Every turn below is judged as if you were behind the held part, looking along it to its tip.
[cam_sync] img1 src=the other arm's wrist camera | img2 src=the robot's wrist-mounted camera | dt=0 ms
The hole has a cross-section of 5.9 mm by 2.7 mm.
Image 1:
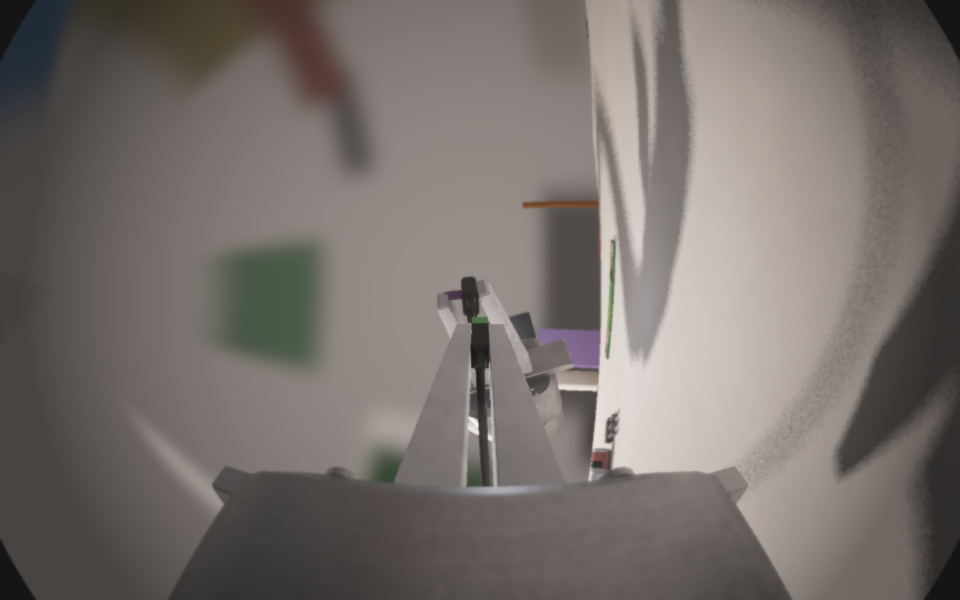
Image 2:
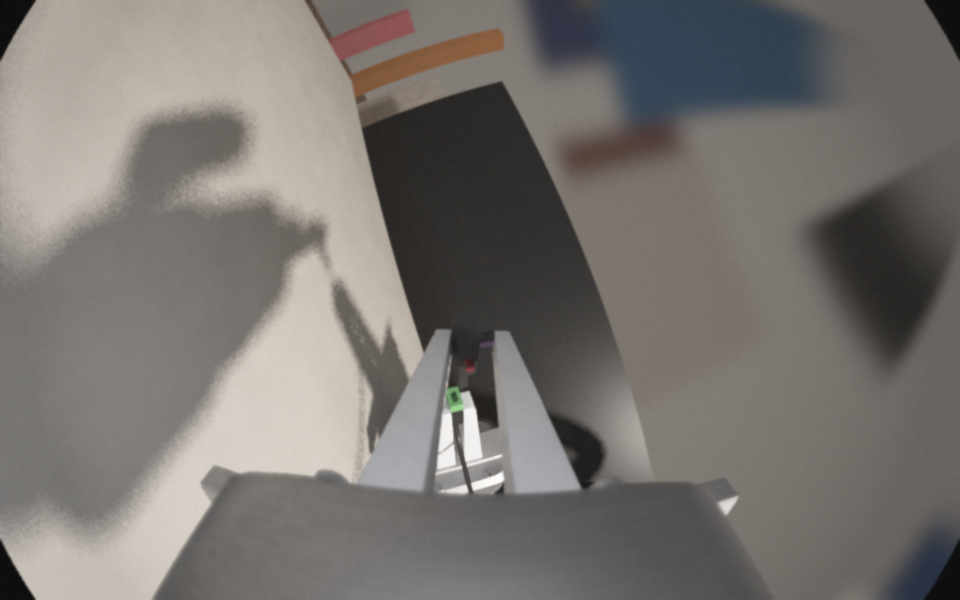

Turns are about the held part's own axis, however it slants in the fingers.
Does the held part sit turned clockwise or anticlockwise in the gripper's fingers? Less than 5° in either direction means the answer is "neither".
anticlockwise

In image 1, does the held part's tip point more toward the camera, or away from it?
toward
